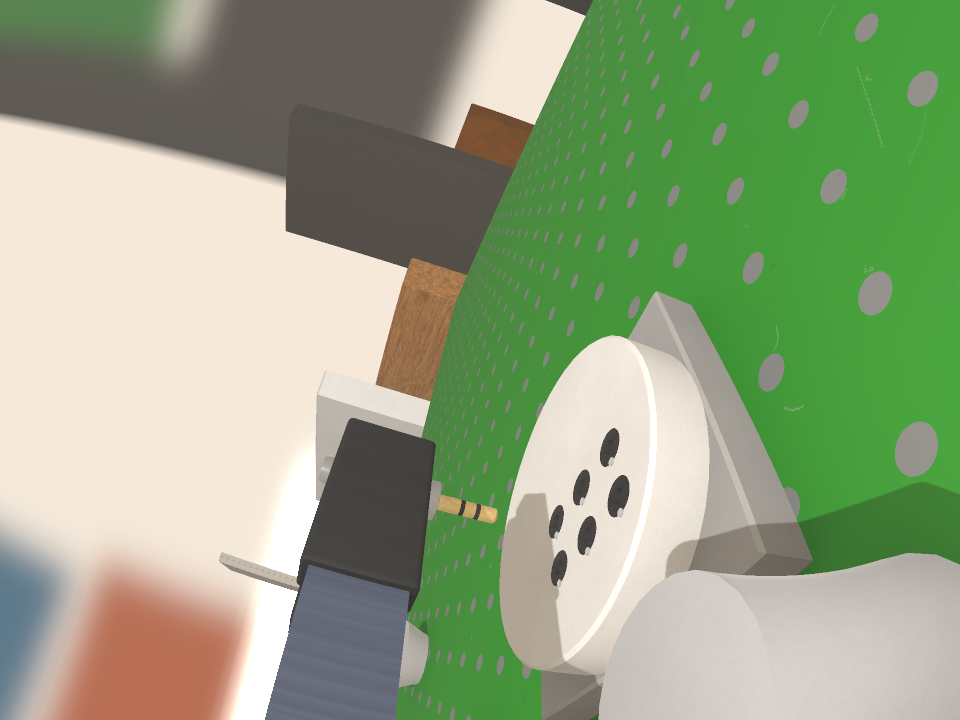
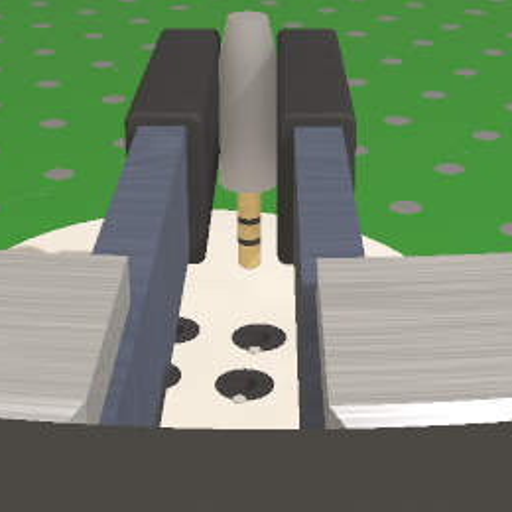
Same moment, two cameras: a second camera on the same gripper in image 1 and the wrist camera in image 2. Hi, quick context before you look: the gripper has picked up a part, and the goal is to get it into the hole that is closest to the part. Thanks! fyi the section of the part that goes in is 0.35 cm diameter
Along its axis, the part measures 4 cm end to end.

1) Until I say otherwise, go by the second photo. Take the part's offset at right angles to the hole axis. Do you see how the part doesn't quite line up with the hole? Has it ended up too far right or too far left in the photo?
It's ended up too far right.
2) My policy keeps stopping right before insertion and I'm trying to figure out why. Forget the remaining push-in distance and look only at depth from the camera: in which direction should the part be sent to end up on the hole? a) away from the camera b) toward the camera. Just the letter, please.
a
